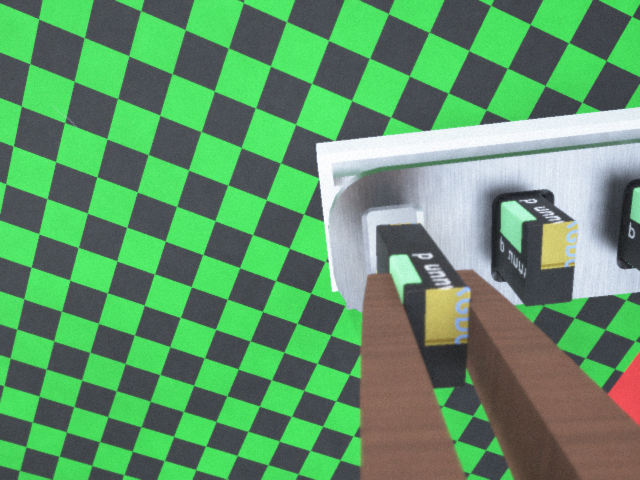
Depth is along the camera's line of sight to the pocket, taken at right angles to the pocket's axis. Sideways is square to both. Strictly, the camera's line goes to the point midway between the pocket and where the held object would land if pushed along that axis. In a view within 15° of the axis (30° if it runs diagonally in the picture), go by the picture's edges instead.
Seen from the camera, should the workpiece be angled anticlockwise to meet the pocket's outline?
Yes
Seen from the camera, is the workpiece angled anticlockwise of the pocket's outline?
No
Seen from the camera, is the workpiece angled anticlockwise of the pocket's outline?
No
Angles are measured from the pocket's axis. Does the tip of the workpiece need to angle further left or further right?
Further right
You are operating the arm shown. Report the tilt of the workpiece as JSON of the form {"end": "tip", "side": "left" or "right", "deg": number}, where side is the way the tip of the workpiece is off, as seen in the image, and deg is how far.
{"end": "tip", "side": "left", "deg": 2}
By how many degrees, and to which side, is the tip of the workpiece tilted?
2° to the left
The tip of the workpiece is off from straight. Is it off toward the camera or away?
away
